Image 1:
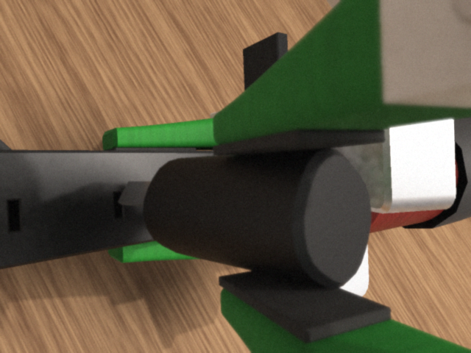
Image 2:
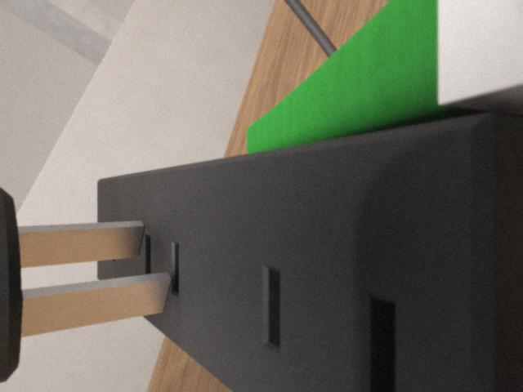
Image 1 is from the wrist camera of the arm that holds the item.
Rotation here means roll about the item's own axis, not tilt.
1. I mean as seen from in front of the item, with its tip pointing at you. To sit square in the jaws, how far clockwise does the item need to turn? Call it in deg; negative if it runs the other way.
32
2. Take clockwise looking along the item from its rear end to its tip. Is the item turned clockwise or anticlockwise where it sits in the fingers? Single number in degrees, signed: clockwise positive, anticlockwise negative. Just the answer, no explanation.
32
